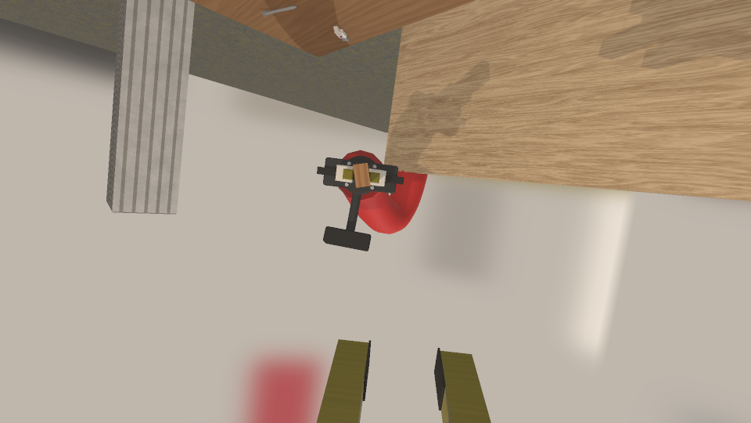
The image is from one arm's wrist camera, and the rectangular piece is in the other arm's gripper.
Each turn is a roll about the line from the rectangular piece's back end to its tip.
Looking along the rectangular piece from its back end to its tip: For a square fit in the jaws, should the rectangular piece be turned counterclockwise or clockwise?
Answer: counterclockwise
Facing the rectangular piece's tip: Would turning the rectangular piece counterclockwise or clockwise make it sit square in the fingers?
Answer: clockwise
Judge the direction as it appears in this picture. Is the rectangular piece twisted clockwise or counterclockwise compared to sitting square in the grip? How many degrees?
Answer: counterclockwise, 14 degrees
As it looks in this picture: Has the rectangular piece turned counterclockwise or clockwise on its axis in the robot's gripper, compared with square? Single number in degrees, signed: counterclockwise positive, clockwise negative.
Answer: 14
